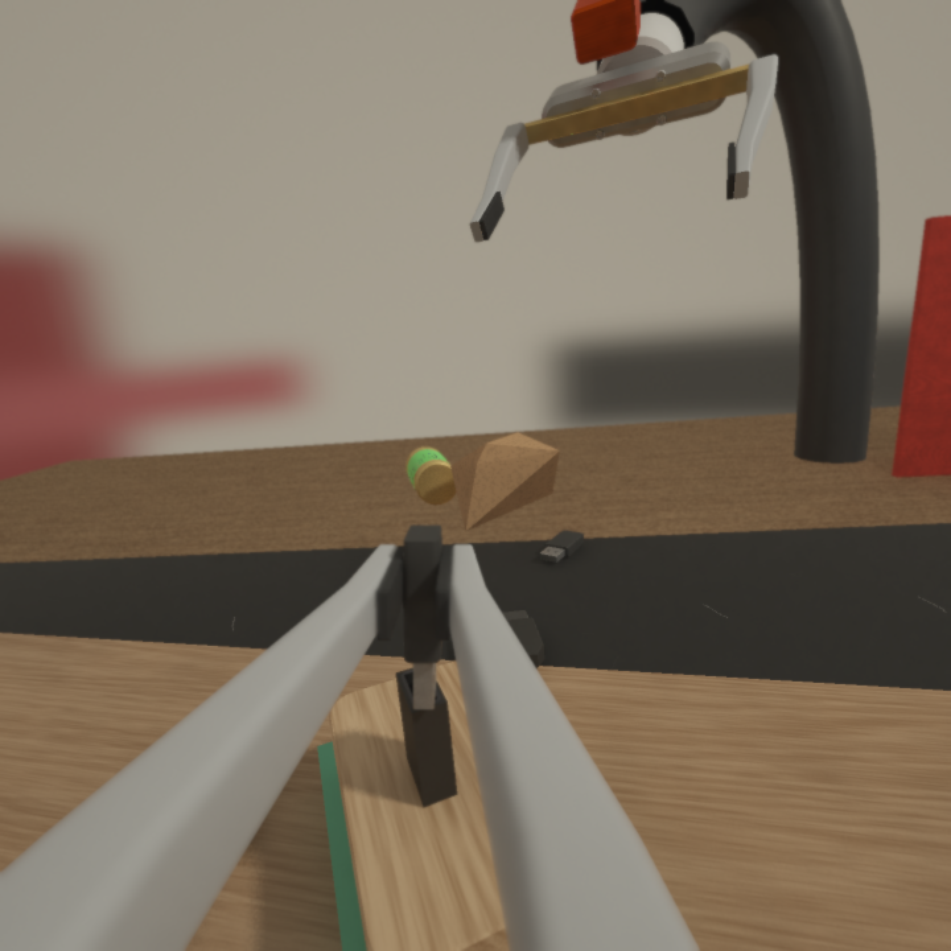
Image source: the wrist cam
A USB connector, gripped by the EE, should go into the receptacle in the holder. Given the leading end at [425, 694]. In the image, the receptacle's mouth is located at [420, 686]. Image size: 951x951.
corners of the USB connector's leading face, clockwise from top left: [418, 681], [436, 681], [433, 710], [413, 710]
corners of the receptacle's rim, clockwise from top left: [403, 674], [423, 668], [438, 699], [416, 706]
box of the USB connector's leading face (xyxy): [413, 681, 436, 710]
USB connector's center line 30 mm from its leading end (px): [424, 571]
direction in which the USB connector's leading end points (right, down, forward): [0.00, 0.99, 0.12]
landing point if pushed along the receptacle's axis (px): [426, 698]
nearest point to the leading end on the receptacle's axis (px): [419, 682]
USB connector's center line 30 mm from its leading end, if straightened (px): [411, 578]

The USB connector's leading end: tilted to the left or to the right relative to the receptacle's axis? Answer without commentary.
left

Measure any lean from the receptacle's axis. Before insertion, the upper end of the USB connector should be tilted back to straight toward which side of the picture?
Left

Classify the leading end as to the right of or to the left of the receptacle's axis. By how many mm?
right, 1 mm

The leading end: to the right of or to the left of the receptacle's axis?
right

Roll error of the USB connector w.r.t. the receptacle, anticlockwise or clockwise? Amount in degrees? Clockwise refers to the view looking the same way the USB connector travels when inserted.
clockwise, 20.3°

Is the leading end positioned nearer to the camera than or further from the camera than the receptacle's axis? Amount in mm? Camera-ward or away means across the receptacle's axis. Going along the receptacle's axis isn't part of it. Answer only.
nearer, 5 mm

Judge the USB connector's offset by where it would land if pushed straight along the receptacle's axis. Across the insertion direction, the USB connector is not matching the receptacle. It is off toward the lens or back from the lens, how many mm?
Toward the lens, 5 mm.

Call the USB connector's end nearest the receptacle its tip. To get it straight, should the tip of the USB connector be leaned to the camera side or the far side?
Lean it 6.6° to the far side.
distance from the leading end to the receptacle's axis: 5 mm
